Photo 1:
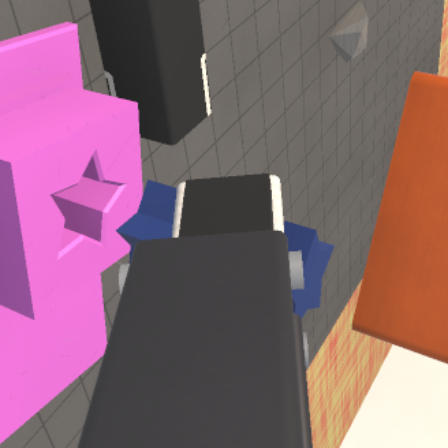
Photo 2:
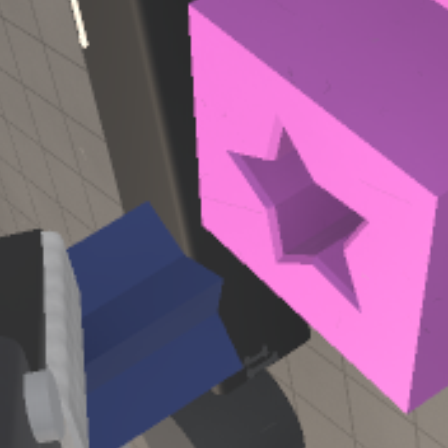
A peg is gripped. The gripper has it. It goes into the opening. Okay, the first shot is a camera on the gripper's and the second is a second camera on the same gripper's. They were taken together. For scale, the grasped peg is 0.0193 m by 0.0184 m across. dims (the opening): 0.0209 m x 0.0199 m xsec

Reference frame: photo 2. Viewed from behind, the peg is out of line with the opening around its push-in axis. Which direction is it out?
Counterclockwise
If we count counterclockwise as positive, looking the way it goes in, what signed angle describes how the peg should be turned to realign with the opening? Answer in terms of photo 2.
-13°
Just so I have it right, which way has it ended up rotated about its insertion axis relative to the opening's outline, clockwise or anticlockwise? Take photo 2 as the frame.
Anticlockwise
